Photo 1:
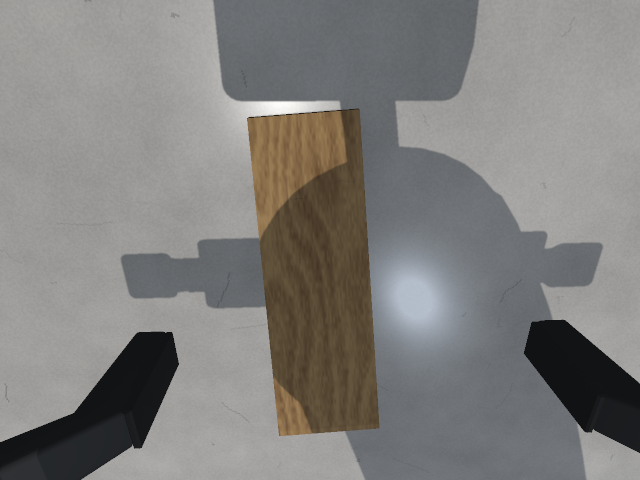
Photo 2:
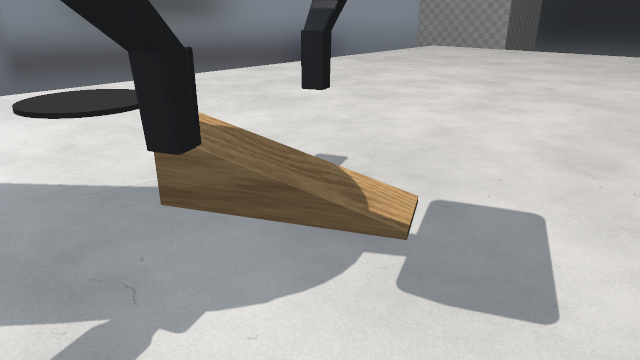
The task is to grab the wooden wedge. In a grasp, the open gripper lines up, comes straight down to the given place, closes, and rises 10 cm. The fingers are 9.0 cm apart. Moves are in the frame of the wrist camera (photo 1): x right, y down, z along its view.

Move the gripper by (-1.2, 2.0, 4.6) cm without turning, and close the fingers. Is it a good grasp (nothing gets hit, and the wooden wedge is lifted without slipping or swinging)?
Yes

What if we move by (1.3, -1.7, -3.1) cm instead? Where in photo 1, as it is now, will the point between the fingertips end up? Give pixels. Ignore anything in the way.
(444, 292)

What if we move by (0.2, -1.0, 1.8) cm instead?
(356, 293)
